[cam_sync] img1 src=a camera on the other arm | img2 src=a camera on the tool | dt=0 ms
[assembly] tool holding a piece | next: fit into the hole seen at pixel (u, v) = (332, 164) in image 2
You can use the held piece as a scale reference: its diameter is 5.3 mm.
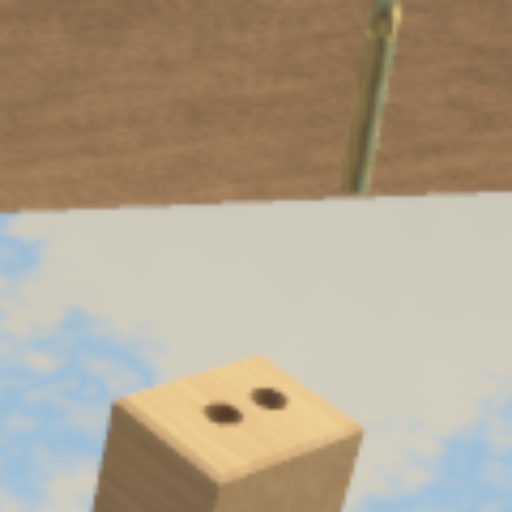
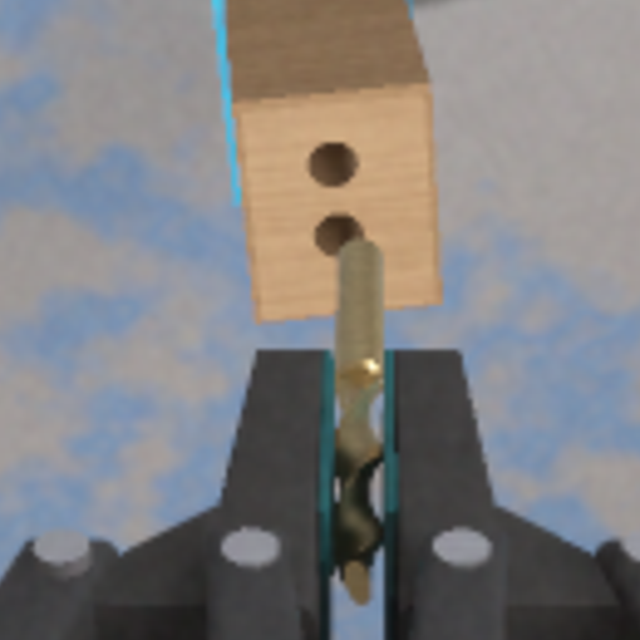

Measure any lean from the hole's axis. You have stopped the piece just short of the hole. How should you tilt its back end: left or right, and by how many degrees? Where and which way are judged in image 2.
Right, 5°
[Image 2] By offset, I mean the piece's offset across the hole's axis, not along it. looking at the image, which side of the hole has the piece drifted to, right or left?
right
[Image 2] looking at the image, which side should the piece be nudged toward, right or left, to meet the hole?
left
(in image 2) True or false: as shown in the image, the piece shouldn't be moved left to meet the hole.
False
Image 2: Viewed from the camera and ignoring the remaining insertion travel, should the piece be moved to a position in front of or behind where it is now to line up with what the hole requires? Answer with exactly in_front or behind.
behind
